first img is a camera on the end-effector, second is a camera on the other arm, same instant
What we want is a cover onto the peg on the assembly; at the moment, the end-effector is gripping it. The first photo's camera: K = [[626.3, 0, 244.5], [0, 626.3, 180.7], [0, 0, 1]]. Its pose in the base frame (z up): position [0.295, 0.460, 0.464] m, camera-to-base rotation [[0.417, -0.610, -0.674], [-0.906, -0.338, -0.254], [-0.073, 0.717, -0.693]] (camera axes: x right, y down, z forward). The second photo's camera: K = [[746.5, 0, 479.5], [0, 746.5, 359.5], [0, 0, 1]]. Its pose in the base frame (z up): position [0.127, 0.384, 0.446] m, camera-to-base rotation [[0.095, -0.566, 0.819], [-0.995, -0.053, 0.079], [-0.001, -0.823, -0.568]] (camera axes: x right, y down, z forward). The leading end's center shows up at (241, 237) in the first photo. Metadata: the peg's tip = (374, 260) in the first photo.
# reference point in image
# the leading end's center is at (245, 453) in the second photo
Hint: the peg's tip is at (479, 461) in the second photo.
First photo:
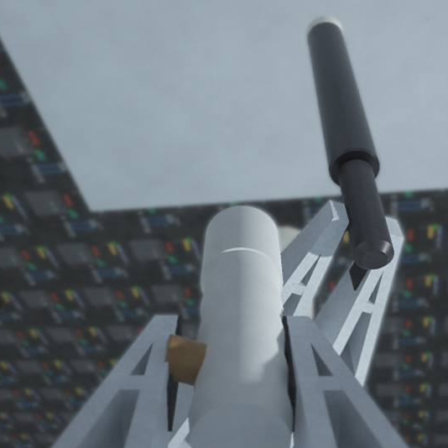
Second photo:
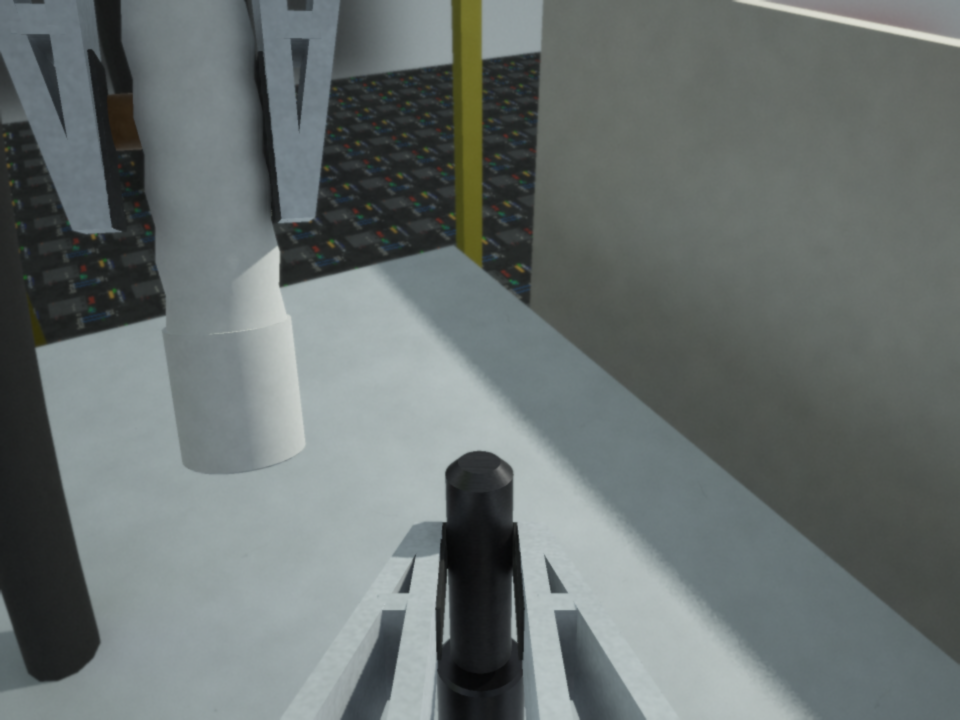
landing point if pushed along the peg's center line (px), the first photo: (242, 229)
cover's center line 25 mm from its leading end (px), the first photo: (241, 307)
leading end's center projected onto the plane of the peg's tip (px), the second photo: (248, 470)
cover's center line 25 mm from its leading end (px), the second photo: (219, 262)
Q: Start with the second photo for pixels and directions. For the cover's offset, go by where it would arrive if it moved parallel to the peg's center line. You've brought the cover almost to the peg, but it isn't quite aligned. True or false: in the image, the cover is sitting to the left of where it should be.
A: True
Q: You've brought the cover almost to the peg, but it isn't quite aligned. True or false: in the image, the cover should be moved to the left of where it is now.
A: False
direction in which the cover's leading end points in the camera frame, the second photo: [0.06, 0.97, 0.22]
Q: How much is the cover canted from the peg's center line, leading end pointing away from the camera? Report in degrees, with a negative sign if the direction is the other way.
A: -11
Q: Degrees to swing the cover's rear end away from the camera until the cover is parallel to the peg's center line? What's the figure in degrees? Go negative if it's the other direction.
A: -11
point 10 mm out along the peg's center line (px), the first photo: (381, 292)
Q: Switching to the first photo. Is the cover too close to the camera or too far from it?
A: Too close
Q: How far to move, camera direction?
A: 12.5 mm away from the camera.
